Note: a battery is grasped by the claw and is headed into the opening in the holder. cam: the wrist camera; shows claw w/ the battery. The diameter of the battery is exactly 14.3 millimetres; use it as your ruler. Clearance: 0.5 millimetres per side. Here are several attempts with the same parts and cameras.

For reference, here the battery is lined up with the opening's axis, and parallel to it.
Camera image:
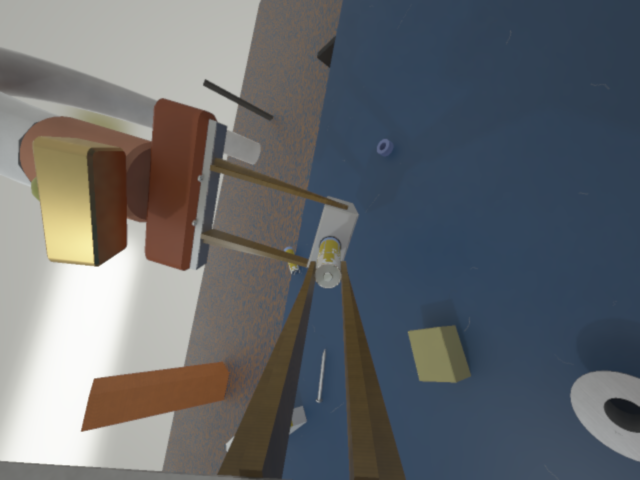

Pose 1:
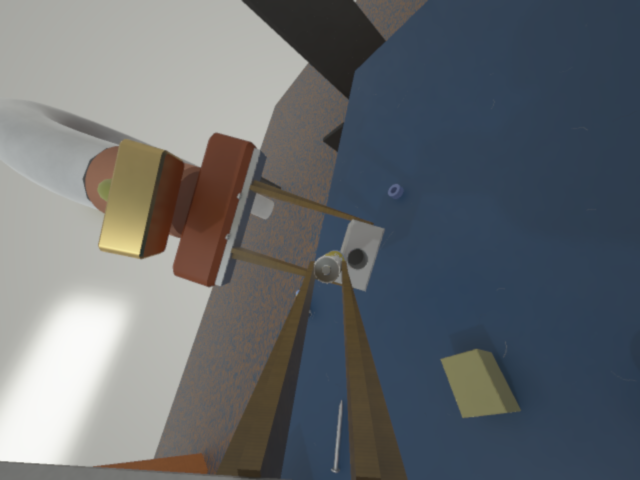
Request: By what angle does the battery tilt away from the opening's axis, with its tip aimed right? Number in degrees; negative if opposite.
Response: 5.1
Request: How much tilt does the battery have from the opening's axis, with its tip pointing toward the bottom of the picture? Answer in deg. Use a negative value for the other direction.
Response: -0.5
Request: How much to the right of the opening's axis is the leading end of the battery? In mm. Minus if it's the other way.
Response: -16.7
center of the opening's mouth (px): (357, 259)

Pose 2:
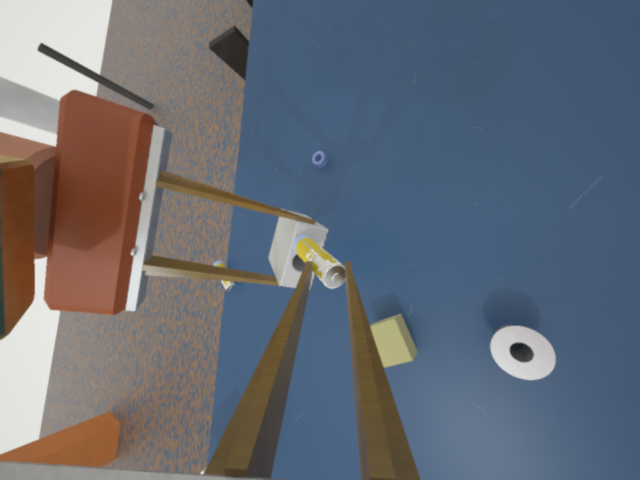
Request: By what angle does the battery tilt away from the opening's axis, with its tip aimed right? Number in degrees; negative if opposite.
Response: -5.7
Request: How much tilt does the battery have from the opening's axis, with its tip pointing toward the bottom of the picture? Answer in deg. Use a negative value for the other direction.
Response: -4.1
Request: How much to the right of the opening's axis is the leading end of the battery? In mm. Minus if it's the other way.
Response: -0.6
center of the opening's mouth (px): (302, 261)

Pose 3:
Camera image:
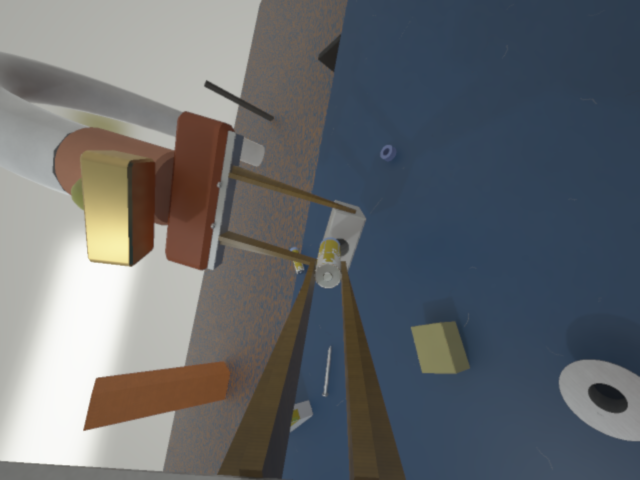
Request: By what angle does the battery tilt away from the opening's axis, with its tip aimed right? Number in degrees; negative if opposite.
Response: 0.0
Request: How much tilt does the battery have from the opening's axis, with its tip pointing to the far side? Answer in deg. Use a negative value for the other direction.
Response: 0.0
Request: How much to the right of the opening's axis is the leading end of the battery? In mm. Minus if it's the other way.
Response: -7.0
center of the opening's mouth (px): (339, 247)

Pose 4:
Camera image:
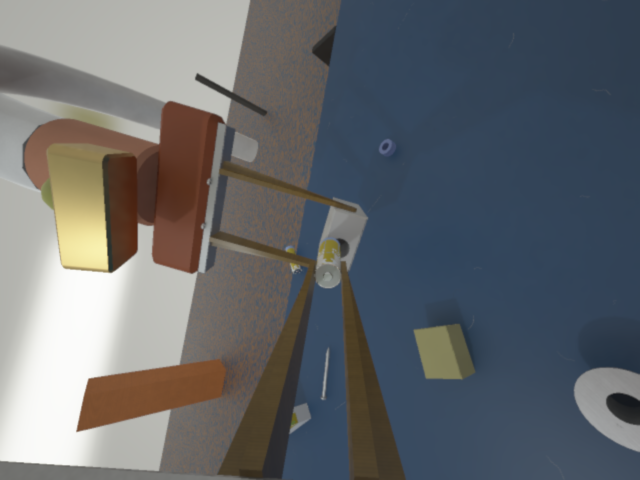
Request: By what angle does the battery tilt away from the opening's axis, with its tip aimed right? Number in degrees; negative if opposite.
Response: 1.3
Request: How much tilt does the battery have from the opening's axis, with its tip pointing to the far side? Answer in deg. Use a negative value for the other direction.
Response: 1.0
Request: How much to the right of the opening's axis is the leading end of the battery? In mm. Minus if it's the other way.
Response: -6.7
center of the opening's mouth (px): (339, 248)

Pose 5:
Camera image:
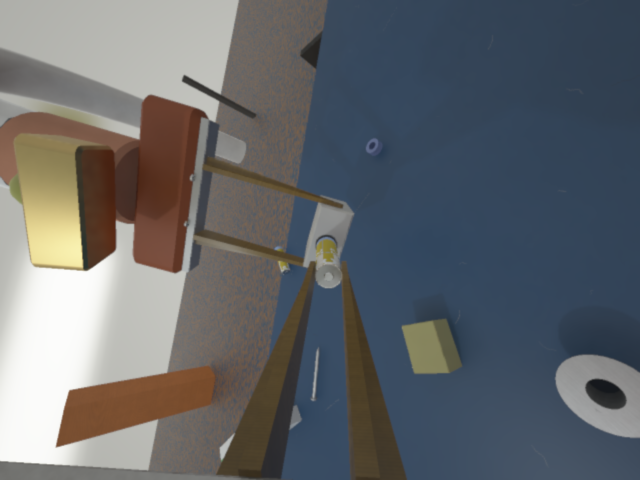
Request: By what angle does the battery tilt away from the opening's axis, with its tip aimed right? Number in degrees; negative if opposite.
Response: 0.0
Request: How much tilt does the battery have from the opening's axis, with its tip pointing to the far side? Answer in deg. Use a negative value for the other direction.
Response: 0.1
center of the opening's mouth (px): (326, 245)

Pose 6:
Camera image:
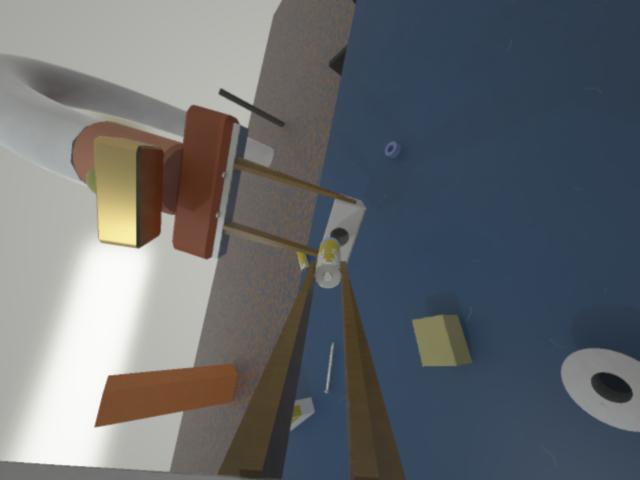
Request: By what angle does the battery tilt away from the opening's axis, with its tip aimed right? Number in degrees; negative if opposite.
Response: -2.3
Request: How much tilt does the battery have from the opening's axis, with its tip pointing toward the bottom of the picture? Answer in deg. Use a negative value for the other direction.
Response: -1.3
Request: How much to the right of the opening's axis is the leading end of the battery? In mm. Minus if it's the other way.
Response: -6.3
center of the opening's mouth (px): (339, 237)

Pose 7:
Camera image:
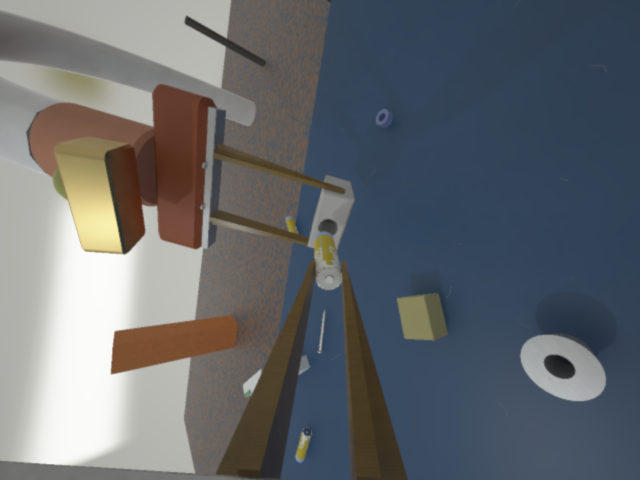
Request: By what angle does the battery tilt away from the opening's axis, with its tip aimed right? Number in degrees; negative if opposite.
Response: -5.6
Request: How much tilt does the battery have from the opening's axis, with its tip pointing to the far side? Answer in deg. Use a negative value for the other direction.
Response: 3.2
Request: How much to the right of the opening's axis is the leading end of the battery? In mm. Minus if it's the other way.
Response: -2.6
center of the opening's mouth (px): (328, 228)
